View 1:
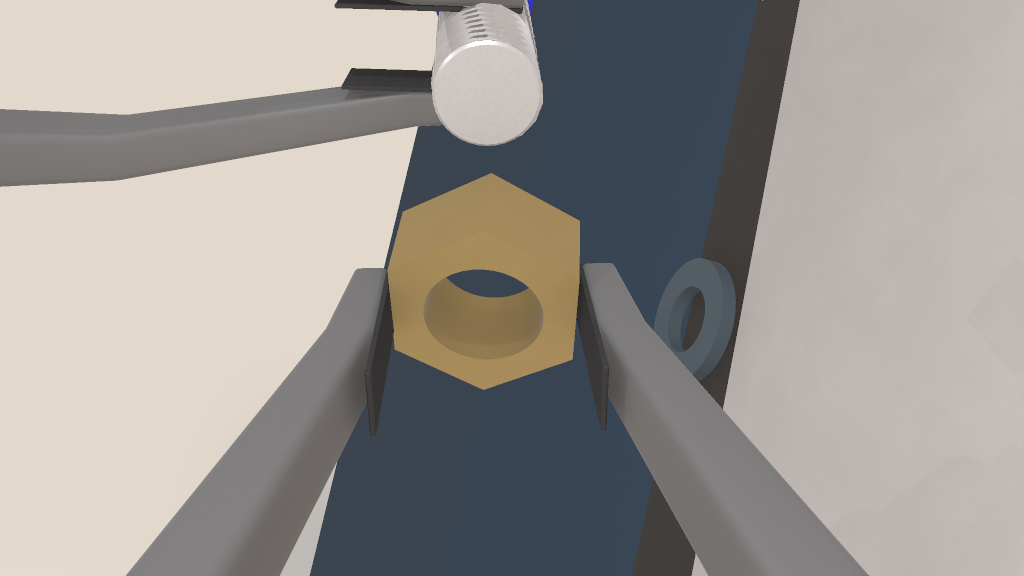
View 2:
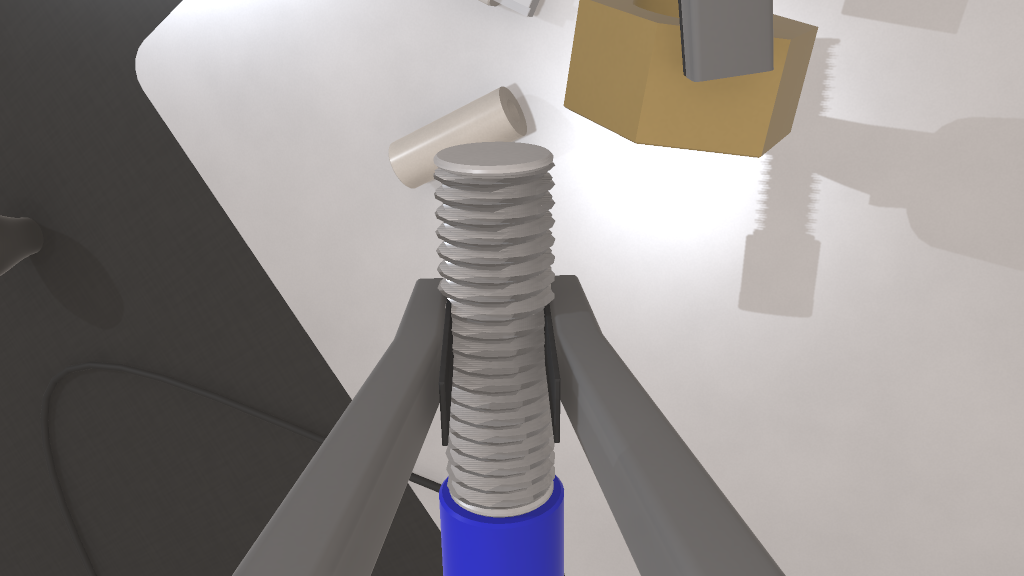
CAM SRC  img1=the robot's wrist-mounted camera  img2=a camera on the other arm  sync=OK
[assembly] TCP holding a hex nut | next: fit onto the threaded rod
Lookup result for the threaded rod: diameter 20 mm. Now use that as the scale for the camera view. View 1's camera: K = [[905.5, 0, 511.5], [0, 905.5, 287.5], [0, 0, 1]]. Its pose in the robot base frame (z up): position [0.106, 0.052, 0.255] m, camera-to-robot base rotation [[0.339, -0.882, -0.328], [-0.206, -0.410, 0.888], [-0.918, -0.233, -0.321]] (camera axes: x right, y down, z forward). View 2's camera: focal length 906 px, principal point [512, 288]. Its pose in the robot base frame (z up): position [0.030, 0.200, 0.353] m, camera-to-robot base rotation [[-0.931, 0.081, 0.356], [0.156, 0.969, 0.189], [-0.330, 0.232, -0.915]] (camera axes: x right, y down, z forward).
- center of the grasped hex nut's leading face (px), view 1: [491, 255]
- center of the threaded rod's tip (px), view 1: [487, 96]
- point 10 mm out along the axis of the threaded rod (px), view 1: [488, 117]
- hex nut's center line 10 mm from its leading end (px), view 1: [486, 290]
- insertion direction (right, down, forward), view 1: [-0.04, -0.54, 0.84]
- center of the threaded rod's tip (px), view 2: [493, 153]
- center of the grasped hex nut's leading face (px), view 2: [677, 121]
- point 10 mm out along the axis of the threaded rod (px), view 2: [491, 89]
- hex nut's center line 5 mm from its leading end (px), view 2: [684, 90]
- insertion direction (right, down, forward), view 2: [0.02, 0.94, 0.35]
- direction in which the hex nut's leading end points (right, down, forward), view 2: [-0.12, 0.89, 0.43]
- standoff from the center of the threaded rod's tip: 4.4 mm
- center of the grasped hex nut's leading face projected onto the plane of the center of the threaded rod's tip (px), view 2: [676, 148]
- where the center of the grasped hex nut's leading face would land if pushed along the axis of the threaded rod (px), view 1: [490, 243]
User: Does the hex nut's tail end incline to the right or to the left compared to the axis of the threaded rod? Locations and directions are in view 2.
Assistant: right
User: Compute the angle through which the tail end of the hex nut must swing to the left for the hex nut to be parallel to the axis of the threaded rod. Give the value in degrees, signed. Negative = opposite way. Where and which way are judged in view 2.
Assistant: 8
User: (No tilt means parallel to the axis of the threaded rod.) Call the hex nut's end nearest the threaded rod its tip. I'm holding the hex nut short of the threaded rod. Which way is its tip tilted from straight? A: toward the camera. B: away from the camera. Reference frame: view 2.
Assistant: B
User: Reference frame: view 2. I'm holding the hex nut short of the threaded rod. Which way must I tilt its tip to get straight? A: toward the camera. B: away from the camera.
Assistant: A
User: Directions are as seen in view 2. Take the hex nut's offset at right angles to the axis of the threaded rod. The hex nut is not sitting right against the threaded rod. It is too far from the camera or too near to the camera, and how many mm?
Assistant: Too far from the camera, by 3.8 mm.
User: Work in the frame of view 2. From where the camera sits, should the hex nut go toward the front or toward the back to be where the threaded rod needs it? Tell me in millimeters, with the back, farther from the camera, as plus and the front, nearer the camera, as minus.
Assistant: -3.8 mm
